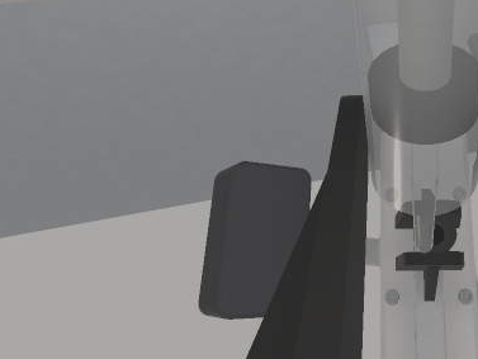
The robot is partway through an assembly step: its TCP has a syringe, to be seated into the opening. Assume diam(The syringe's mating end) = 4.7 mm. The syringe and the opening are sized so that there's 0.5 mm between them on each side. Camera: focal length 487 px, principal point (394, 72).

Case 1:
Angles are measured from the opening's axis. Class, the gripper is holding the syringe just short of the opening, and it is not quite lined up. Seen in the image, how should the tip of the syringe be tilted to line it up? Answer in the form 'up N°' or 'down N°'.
up 31°
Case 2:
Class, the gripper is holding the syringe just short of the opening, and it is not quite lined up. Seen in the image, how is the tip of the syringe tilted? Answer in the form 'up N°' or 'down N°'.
down 31°
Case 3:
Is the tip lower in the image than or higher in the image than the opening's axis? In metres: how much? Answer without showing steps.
Lower, 0.0025 m
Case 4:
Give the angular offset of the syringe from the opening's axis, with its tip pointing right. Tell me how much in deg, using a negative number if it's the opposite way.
1
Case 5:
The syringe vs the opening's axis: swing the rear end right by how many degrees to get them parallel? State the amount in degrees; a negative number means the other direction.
1
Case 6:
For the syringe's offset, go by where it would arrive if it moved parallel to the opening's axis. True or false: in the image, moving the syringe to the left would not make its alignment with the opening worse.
False
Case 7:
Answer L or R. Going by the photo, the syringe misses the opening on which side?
L
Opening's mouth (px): (438, 233)
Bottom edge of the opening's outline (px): (438, 245)
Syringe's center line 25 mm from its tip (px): (424, 166)
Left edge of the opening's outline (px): (426, 233)
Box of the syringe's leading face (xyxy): [414, 236, 432, 252]
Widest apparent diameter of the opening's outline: 25 px
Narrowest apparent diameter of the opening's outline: 24 px
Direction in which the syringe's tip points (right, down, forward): [0.03, 0.77, 0.64]
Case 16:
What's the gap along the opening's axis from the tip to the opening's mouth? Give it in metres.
Can't tell exactly when looking along the axis: probably 0.0110 to 0.0240 m. A side view would settle it.
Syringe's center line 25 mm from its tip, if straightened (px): (428, 245)
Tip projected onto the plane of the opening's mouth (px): (421, 244)
